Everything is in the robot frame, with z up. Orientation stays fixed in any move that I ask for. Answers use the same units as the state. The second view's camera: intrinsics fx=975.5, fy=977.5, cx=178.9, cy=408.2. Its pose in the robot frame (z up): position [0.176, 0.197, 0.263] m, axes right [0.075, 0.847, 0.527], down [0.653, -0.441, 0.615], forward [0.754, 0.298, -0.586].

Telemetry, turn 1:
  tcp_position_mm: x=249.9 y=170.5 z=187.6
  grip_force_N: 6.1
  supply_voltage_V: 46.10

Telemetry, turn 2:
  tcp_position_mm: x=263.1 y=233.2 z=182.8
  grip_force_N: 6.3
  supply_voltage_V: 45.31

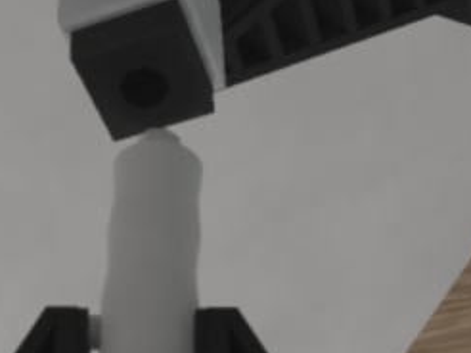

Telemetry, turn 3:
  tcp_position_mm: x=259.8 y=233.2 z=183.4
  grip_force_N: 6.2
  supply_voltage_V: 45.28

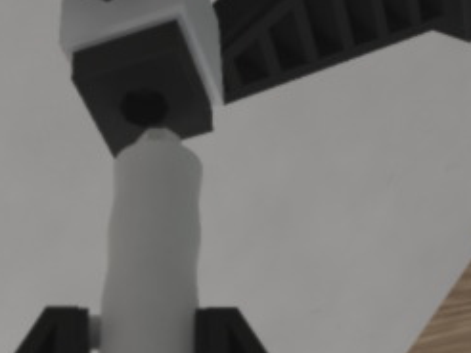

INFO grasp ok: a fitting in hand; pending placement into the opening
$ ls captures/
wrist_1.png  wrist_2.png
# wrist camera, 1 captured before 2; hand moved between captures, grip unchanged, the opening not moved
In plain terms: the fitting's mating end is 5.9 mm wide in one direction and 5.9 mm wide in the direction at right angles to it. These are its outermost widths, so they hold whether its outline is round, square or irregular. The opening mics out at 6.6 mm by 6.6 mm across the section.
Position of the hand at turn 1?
x=249.9 y=170.5 z=187.6
